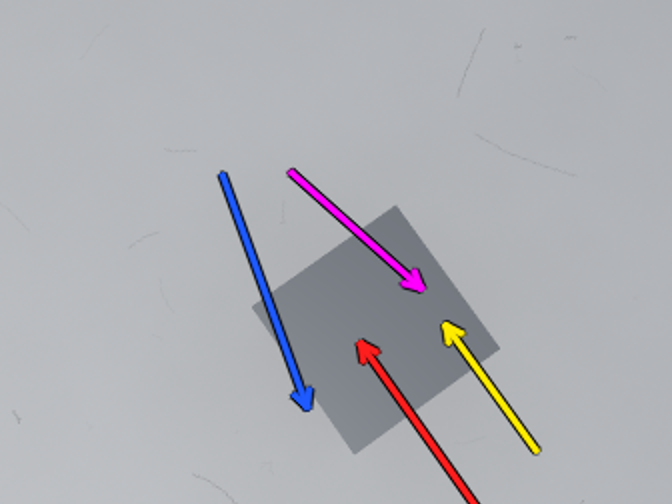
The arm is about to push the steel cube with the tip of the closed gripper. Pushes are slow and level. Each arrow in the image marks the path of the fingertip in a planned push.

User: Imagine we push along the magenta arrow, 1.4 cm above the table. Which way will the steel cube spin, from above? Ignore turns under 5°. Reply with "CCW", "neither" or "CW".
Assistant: CW
